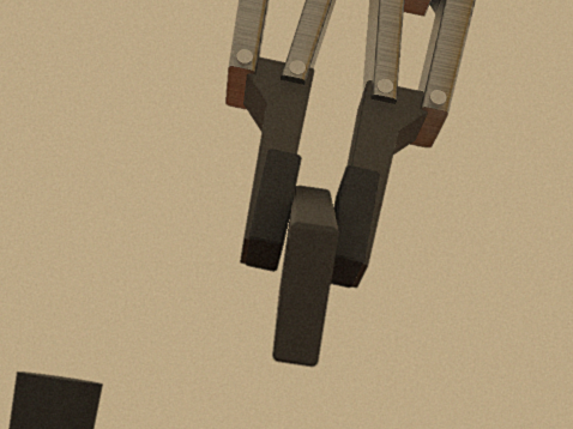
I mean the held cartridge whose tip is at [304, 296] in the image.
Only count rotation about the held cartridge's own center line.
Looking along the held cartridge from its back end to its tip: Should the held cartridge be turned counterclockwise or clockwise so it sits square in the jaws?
counterclockwise
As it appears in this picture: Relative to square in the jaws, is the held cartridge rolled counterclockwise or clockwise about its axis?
counterclockwise
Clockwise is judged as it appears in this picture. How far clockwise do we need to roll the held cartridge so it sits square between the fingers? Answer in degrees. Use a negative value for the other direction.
4
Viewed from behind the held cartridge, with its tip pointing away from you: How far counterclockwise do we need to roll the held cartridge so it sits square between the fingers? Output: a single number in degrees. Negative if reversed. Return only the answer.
4
